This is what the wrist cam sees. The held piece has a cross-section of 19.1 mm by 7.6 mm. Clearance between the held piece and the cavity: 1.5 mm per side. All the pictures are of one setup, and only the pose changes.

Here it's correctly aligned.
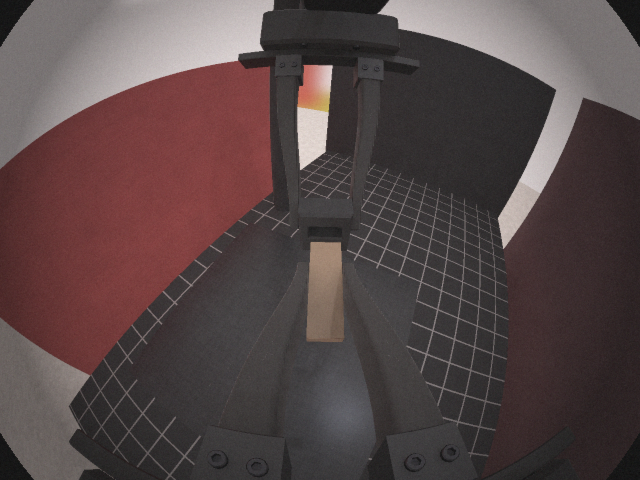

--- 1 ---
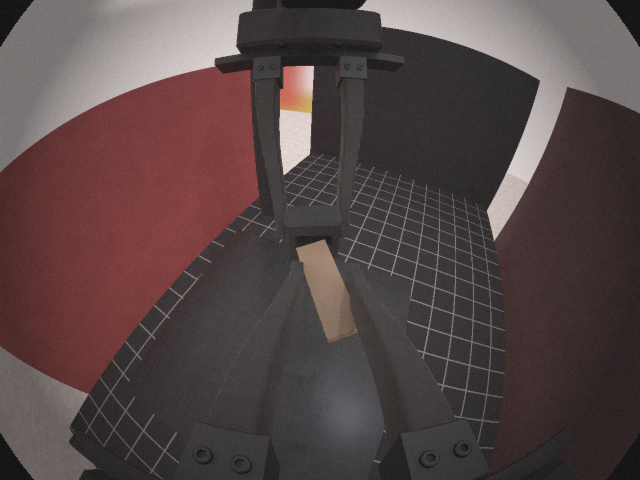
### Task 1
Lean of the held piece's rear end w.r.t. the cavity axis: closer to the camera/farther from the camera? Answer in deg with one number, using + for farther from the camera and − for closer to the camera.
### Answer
-0.9

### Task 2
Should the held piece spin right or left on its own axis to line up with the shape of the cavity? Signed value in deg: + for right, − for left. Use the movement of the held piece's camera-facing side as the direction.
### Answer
+6.3

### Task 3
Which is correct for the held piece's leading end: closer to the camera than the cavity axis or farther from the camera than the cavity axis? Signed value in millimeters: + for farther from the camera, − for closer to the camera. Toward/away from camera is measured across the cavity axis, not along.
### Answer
+2

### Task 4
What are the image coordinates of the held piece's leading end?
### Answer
(311, 247)

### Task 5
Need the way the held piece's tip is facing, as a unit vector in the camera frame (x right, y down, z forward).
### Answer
[-0.31, -0.73, 0.61]

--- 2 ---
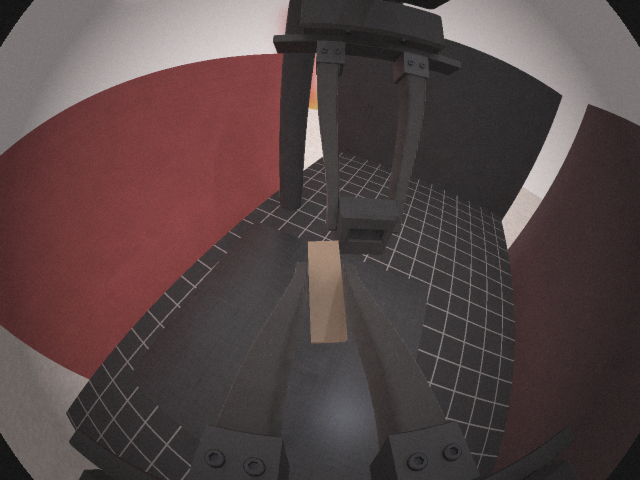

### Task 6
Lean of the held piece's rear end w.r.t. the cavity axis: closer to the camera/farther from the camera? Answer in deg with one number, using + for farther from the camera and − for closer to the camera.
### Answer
+7.0

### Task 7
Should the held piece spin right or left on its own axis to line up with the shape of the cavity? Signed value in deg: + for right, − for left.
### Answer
+1.2

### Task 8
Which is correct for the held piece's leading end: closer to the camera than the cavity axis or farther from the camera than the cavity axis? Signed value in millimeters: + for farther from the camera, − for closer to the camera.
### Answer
+4

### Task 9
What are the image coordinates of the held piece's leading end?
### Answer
(322, 243)

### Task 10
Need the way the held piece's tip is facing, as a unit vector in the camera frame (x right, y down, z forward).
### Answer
[-0.05, -0.85, 0.53]

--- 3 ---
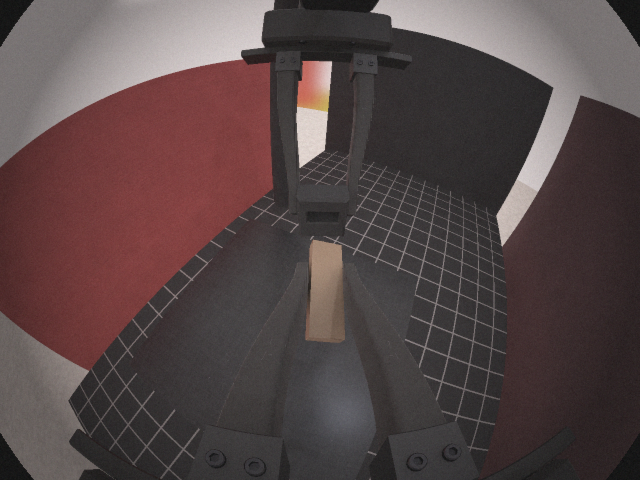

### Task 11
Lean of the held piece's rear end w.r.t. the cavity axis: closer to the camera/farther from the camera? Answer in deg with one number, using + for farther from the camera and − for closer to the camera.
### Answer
0.0

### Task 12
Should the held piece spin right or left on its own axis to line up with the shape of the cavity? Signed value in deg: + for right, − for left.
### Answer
-15.5

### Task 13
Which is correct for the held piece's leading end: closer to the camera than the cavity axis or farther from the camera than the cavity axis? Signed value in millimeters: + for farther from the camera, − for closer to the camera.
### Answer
+2

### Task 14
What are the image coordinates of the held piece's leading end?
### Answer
(325, 245)

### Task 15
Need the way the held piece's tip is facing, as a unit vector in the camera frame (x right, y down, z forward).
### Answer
[0.02, -0.78, 0.62]

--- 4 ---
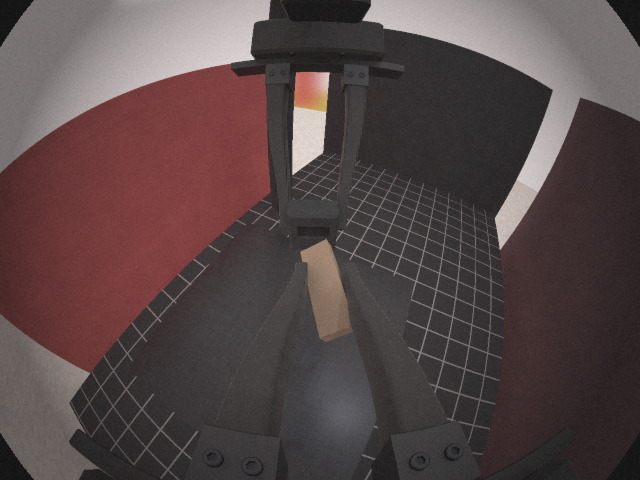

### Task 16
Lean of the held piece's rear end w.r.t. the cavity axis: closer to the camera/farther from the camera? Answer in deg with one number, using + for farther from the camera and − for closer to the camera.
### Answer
-9.2

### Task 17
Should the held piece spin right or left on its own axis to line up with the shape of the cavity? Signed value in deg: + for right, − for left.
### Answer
+25.7

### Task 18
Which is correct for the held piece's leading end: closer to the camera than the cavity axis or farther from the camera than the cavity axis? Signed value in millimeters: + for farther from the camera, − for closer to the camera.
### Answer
-4

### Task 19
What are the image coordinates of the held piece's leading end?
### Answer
(315, 248)

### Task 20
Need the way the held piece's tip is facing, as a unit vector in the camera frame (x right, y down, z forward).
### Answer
[-0.21, -0.67, 0.71]
